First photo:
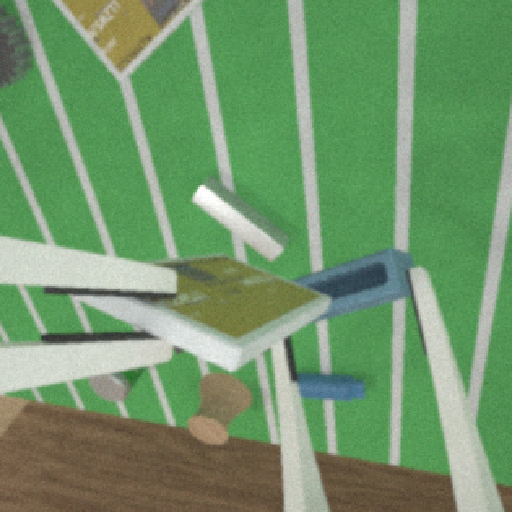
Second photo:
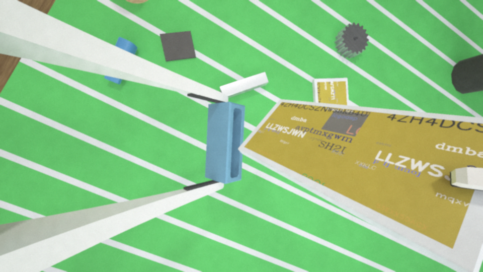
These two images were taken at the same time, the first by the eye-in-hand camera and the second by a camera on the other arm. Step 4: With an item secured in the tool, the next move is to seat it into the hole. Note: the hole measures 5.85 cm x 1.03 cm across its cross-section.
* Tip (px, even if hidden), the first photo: (272, 281)
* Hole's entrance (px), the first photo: (326, 289)
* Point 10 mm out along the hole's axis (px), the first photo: (316, 288)
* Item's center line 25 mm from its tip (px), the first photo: (254, 287)
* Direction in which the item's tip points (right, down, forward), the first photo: [0.35, -0.14, 0.93]
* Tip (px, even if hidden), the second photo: (261, 125)
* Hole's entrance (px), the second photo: (236, 143)
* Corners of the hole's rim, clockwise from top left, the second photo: (234, 107), (242, 109), (238, 176), (230, 178)
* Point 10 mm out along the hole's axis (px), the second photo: (245, 144)
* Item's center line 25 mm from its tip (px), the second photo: (285, 132)
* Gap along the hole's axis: 19.6 mm
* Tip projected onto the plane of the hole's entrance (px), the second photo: (243, 125)
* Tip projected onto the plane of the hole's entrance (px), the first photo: (294, 284)
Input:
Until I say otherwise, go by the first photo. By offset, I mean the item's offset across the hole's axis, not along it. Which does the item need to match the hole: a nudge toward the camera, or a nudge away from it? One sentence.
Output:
It needs a nudge toward the camera.
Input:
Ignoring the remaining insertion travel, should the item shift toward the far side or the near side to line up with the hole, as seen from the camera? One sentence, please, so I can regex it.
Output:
It should shift toward the near side.
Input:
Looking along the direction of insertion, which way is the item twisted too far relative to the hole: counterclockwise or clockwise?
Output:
clockwise
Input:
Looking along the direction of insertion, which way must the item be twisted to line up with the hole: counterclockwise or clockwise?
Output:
counterclockwise
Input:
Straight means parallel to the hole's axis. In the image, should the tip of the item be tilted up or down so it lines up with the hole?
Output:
down
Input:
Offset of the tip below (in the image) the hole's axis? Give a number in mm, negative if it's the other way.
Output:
-1.0
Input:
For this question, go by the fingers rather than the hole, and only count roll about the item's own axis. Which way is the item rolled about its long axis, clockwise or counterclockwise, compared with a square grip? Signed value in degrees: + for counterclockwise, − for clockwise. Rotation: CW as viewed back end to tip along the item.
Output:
-18
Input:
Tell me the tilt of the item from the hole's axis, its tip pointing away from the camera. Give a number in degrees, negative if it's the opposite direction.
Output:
15
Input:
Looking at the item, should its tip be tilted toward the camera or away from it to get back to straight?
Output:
toward
